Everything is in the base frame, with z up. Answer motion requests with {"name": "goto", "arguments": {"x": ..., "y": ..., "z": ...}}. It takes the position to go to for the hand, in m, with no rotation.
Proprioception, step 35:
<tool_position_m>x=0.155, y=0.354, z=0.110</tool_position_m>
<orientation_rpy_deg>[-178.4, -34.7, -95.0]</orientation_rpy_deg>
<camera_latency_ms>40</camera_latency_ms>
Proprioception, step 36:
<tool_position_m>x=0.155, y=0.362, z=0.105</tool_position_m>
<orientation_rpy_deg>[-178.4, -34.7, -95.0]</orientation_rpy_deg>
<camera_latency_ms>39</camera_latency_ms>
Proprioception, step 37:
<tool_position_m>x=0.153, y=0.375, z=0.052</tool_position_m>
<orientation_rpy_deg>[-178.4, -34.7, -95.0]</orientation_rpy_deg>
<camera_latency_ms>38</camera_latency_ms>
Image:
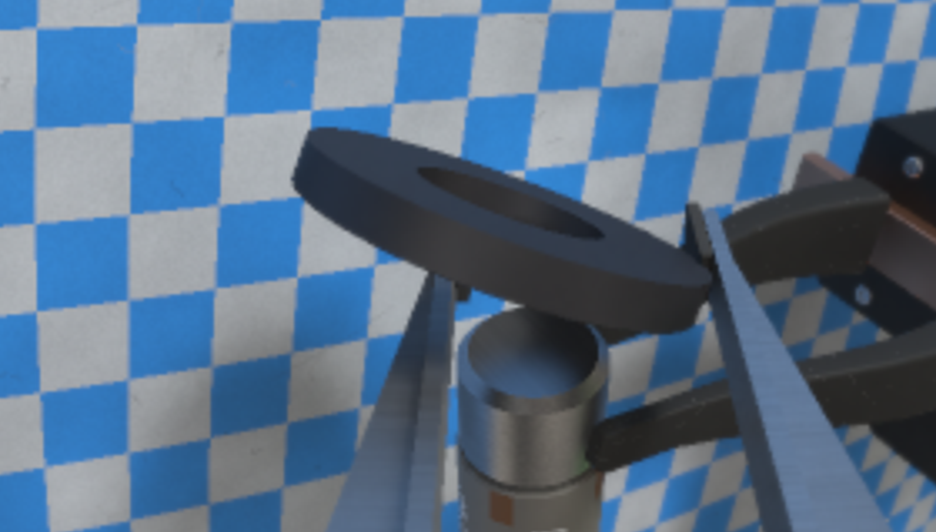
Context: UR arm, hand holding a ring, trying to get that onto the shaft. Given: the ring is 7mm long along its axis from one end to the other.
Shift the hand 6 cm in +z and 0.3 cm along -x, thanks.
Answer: {"name": "goto", "arguments": {"x": 0.150, "y": 0.375, "z": 0.112}}

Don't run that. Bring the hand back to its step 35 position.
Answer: {"name": "goto", "arguments": {"x": 0.155, "y": 0.354, "z": 0.110}}
